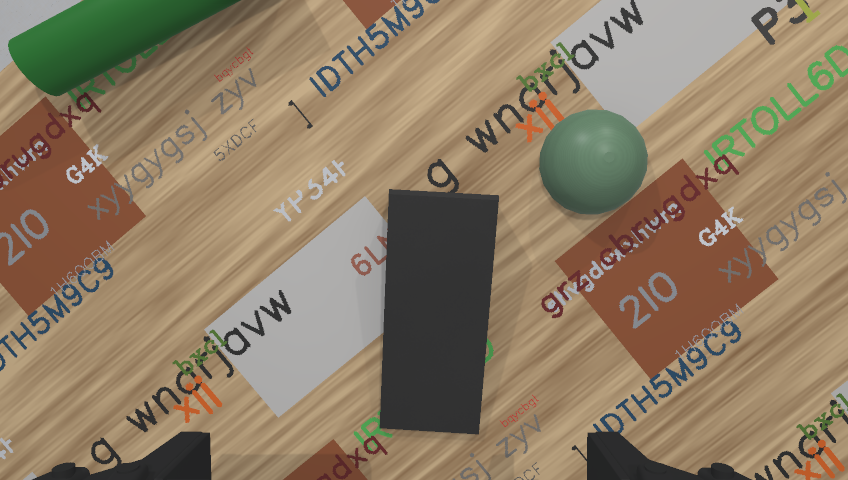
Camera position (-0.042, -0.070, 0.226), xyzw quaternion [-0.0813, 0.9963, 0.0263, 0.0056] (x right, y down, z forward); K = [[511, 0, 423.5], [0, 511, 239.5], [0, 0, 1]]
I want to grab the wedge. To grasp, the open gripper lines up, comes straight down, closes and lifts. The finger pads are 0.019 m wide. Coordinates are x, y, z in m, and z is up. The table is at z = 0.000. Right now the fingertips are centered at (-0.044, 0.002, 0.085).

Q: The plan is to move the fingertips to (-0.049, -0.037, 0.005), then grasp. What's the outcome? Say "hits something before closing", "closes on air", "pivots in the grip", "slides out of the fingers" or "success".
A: success

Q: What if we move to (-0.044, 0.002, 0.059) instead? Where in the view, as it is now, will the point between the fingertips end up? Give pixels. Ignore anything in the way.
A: (403, 426)

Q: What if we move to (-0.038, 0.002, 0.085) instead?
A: (377, 461)
